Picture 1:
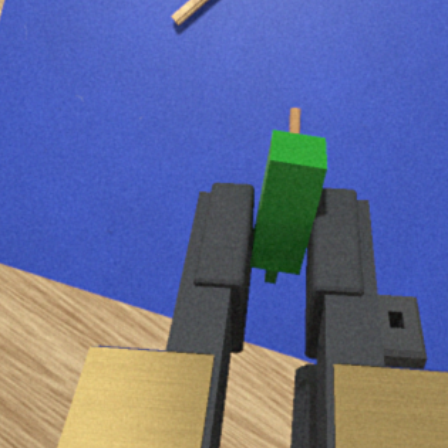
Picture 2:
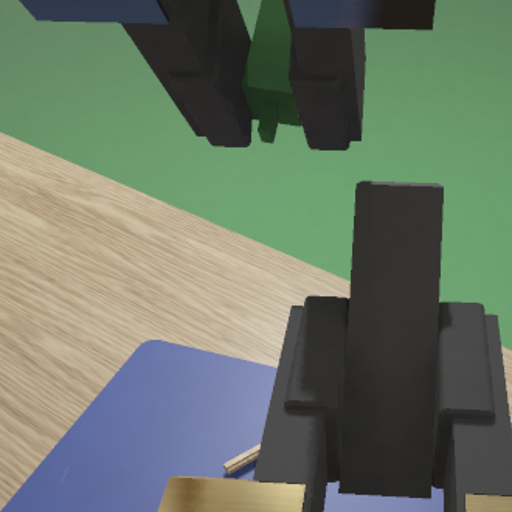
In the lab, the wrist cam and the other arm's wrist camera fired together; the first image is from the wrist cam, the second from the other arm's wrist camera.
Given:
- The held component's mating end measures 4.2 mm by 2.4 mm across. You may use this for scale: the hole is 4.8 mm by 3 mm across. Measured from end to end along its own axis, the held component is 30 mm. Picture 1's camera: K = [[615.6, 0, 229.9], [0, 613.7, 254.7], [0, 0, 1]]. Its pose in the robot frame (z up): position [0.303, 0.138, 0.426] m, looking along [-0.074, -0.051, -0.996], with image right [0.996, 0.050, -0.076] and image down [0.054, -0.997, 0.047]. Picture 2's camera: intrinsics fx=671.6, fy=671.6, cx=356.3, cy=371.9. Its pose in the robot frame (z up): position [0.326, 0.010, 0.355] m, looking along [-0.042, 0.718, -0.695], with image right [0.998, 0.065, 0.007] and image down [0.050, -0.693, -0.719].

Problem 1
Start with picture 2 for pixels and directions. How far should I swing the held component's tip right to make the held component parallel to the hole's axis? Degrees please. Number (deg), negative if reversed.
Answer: 8
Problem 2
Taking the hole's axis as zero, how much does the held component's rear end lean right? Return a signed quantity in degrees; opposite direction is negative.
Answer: 8
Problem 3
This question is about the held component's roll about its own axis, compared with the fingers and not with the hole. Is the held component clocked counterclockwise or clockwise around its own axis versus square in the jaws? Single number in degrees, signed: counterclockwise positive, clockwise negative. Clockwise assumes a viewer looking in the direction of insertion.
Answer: 0
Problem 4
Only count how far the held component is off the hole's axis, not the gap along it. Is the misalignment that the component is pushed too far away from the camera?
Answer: Yes
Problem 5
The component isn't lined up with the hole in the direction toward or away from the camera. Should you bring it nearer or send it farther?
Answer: Nearer
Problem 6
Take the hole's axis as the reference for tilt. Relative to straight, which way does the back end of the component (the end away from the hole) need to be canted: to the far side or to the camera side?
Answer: Camera side
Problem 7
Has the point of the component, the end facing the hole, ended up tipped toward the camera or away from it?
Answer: Toward the camera
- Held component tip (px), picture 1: (270, 276)
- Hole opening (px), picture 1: (396, 319)
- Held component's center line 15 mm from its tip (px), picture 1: (283, 217)
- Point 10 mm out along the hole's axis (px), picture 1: (404, 286)
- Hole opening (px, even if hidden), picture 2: (409, 200)
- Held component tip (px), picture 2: (265, 137)
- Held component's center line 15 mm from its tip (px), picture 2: (282, 65)
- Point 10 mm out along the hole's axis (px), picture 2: (412, 148)
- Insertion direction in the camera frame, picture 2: [-0.05, 0.99, -0.11]
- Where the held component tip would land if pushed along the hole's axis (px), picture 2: (261, 193)
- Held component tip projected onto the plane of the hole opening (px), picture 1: (268, 313)
